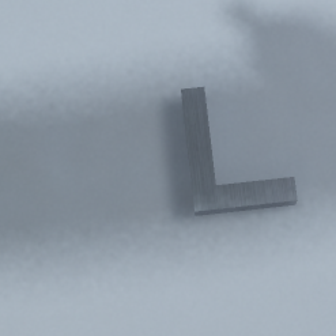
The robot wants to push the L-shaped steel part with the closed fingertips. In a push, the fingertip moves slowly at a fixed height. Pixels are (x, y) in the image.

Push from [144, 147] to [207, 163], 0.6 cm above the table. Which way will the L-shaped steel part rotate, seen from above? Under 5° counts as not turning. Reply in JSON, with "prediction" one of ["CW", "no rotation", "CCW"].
{"prediction": "no rotation"}
